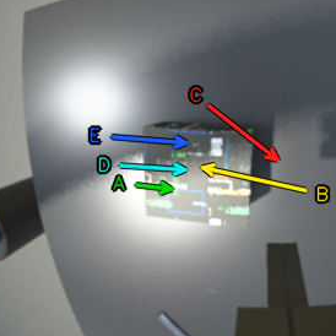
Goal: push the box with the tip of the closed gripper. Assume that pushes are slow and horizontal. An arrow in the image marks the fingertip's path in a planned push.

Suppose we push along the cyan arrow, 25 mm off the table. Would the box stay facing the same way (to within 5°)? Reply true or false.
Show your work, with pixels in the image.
The push goes from (120, 165) to (184, 169).
In the image, it goes mostly right.
The center of mass is at (201, 170).
The push's line passes through the center of mass.
Pushing right, through the center of mass, slides it with almost no turn.
Answer: true
